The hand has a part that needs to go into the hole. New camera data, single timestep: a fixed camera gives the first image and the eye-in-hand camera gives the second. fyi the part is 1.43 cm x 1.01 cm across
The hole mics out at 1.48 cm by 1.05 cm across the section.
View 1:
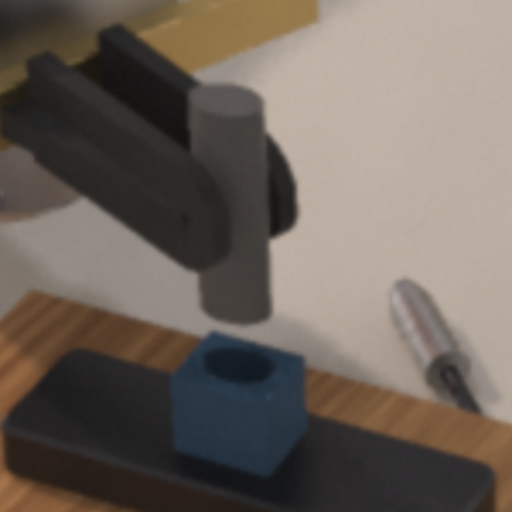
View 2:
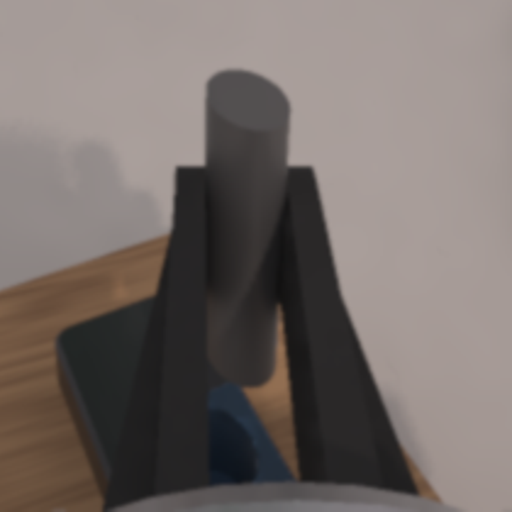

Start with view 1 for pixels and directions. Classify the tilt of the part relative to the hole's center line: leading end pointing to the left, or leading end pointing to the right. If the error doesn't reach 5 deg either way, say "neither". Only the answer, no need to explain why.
neither

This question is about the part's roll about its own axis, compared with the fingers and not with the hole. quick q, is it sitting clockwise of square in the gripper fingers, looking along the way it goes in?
no

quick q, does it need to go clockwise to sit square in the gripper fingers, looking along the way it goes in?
yes

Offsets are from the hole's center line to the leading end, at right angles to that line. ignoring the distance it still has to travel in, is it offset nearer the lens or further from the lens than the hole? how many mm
nearer the lens, 5.0 mm

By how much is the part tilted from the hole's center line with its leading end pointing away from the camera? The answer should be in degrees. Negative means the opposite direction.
0

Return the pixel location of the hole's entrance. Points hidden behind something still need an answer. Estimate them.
(237, 364)

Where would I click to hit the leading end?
(236, 307)

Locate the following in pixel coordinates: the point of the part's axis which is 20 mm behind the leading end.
(232, 218)

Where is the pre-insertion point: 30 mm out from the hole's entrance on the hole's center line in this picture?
(232, 233)

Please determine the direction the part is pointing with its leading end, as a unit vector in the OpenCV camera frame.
[-0.03, 0.85, 0.53]

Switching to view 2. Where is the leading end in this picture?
(239, 348)

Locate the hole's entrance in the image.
(220, 448)

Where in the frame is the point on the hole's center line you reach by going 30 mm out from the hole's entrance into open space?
(223, 306)

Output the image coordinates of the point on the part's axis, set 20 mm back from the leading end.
(242, 248)

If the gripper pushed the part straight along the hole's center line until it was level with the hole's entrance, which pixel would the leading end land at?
(236, 423)

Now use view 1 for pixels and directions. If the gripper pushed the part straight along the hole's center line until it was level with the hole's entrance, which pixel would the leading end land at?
(239, 380)

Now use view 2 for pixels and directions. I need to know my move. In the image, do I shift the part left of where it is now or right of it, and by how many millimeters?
Left of it, 2.5 mm
